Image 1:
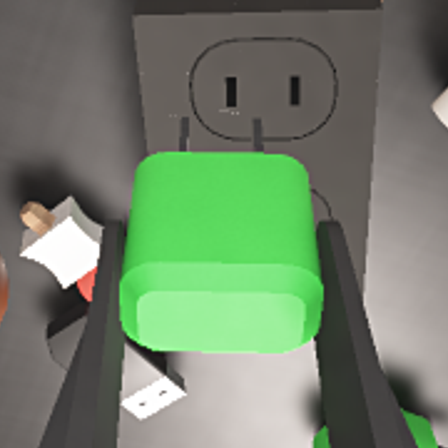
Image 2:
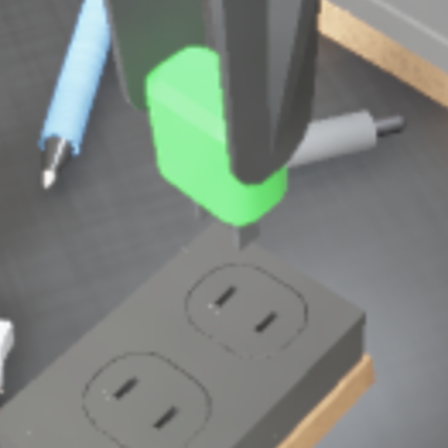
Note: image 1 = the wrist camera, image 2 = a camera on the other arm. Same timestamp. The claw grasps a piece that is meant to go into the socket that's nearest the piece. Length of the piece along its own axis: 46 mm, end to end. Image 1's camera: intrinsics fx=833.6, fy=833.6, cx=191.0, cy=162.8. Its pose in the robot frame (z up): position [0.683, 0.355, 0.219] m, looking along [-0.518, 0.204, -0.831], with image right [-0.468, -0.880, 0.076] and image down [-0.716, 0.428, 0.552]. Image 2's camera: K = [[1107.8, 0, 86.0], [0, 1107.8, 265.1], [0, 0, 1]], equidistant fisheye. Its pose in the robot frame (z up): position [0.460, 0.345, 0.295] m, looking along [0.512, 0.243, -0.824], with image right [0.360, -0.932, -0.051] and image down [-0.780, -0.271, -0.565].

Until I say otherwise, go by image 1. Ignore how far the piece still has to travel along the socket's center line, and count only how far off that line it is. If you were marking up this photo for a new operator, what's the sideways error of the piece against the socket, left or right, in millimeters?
Left, 7 mm

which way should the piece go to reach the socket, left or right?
right

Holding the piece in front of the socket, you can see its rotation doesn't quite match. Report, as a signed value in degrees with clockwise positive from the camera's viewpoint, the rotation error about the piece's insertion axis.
+4 degrees

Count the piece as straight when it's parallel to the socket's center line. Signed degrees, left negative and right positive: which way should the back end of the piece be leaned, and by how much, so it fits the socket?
-3°

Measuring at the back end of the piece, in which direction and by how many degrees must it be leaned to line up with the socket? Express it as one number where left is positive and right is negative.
+3°

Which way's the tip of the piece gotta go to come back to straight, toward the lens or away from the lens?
Away

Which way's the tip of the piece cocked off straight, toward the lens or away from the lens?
Toward

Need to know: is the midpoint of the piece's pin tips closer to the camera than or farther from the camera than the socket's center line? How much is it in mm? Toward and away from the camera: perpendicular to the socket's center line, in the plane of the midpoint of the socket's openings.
3 mm closer

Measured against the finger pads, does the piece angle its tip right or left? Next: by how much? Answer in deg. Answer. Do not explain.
2° right

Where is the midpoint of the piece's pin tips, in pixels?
(220, 131)

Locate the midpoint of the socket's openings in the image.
(262, 91)

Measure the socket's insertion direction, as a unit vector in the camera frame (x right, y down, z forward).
[0.08, -0.56, 0.82]

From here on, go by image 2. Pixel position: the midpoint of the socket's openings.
(246, 309)

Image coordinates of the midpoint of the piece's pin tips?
(227, 227)

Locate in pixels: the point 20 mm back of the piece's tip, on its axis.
(221, 170)

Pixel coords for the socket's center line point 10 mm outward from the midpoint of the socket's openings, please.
(243, 282)

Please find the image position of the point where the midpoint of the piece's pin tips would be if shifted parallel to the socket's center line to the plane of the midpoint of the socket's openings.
(233, 285)

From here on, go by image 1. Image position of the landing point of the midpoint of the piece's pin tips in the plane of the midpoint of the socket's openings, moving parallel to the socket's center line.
(226, 76)
